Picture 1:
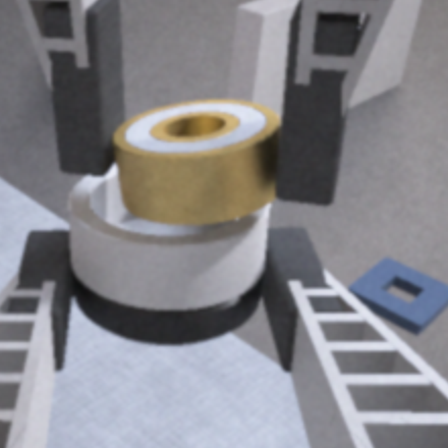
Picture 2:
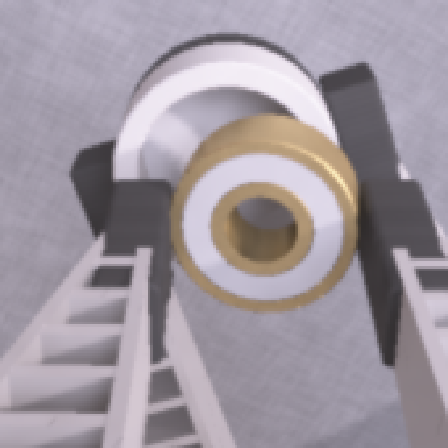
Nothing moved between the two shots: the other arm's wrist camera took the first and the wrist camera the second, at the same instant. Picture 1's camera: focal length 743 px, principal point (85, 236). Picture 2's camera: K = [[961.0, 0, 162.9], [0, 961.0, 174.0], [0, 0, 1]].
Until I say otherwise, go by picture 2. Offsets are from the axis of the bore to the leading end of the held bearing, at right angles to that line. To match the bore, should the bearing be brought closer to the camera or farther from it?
Closer

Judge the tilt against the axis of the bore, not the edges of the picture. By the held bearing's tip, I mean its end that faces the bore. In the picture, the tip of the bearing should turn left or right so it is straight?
left

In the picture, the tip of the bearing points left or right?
right

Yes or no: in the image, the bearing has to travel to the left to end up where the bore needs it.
Yes

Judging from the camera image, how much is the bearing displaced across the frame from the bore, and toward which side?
7.2 mm toward the right
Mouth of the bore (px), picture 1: (167, 196)
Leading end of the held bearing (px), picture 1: (200, 188)
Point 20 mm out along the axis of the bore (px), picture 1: (169, 103)
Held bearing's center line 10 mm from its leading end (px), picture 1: (195, 141)
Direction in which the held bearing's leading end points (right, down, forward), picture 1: [0.16, 0.88, 0.44]
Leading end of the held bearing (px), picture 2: (268, 199)
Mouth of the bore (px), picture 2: (226, 173)
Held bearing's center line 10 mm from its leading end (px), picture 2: (263, 222)
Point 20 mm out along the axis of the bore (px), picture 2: (226, 219)
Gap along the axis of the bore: 4.2 mm
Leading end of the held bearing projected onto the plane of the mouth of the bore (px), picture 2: (267, 190)
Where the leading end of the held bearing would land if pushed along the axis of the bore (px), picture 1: (199, 208)

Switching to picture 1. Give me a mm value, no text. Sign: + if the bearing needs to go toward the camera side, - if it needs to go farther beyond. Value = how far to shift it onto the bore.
-4.8

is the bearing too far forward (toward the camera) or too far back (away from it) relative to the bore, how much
too far forward, 4.8 mm
